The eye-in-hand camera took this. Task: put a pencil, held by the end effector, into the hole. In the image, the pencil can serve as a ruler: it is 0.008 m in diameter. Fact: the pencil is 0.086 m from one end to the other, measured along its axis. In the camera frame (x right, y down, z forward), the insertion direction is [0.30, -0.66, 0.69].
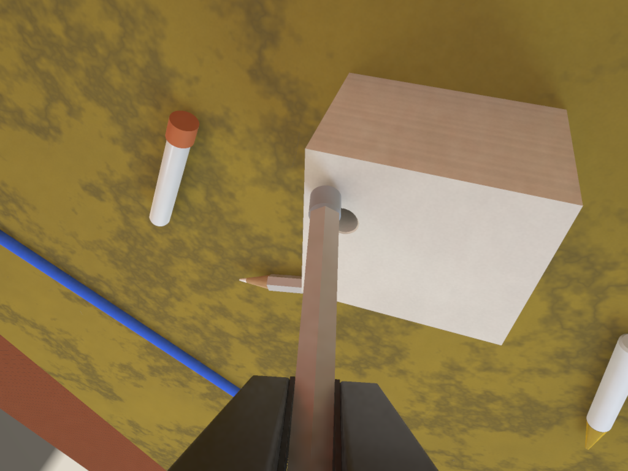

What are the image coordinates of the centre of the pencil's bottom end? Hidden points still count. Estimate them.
(325, 194)

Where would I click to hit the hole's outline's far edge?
(337, 231)

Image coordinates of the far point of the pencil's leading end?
(322, 203)

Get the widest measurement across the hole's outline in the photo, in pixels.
31 px

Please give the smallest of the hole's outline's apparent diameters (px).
23 px

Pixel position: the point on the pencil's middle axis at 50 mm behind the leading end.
(315, 375)

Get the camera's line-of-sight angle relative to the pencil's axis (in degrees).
41°

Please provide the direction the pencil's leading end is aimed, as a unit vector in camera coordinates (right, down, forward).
[0.06, -0.72, 0.70]

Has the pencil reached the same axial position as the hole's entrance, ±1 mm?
Yes

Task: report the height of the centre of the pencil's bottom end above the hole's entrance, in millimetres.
0.9 mm

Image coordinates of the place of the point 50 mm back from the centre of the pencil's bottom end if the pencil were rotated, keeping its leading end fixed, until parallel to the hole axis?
(249, 359)

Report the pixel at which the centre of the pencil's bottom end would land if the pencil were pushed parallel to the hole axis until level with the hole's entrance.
(326, 192)

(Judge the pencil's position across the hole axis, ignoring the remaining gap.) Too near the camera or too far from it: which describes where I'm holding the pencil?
Too near the camera.

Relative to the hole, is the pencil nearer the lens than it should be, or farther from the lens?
Nearer

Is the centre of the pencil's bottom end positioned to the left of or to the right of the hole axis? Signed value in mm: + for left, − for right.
6.6

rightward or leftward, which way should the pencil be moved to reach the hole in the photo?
rightward

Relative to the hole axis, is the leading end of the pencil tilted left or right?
Left
